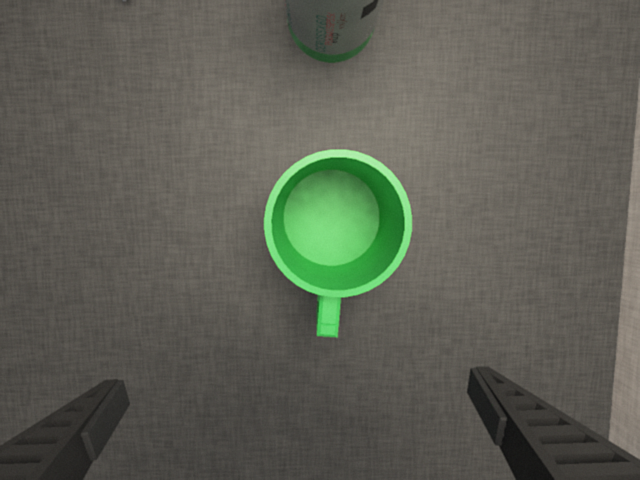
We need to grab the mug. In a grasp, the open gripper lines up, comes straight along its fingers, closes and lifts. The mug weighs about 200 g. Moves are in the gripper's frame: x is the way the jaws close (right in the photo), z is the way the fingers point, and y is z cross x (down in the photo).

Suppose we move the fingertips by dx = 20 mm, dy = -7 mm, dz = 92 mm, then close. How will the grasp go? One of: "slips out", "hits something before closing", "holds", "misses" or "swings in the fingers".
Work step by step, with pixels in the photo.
Open fingertips: [240, 254] and [437, 248]
Their height above the table: 74 mm
Way in: clear.
The fingers overlap it by 9 mm from their tips.
Width at the pads: 73 mm
Once gripped, the pads press on it about 20° from head-on.
Weight: about 200 g
Center of mass: [332, 229]
The pads can hold that.
Answer: holds

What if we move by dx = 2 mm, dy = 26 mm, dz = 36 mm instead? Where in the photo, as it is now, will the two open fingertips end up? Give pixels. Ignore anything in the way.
[183, 375] and [431, 367]

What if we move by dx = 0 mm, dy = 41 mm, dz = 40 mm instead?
[187, 396] and [422, 388]

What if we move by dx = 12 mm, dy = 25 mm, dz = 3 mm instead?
[182, 440] and [491, 429]

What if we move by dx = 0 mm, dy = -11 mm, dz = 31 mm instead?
[159, 307] and [439, 298]

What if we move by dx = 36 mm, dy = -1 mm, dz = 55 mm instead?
[263, 297] and [498, 289]

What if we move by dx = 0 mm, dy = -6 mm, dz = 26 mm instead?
[156, 327] and [442, 317]

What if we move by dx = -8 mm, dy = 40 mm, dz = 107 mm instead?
[208, 315] and [380, 310]
